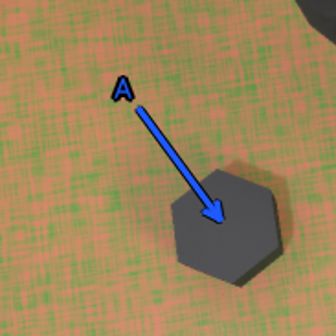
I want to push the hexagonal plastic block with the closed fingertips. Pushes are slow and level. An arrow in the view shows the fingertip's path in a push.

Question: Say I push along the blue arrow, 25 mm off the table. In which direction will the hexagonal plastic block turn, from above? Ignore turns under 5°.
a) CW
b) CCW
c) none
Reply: c
